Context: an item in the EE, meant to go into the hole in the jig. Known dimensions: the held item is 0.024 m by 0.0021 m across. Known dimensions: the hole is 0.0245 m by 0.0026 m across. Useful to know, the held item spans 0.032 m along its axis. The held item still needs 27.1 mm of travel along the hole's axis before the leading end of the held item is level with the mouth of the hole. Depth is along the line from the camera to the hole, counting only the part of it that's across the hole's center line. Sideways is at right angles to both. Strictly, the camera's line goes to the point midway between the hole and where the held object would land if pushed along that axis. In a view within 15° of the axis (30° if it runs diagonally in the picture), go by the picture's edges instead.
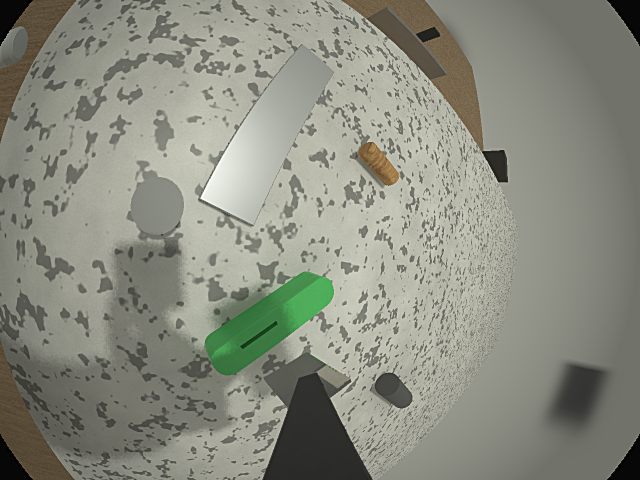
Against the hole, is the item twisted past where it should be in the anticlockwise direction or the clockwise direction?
clockwise
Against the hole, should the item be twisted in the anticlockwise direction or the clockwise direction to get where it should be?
anticlockwise
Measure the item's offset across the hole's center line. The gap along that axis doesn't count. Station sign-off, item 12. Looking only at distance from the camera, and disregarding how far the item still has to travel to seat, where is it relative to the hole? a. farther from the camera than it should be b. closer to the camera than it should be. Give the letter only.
a
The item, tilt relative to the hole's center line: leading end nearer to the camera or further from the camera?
further
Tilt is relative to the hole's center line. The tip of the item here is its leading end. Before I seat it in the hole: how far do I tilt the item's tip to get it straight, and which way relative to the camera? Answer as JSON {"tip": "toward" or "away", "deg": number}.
{"tip": "toward", "deg": 10}
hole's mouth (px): (259, 335)
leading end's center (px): (286, 366)
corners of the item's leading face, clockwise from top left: (262, 377), (306, 351), (308, 354), (264, 380)
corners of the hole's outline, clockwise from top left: (239, 346), (276, 320), (278, 324), (242, 349)
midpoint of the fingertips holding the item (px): (316, 389)
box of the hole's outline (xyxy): [239, 320, 278, 349]
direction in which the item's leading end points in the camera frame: [-0.54, 0.07, 0.84]
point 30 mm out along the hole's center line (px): (287, 363)
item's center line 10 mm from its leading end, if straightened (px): (298, 377)
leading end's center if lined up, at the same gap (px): (283, 360)
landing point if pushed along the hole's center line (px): (261, 340)
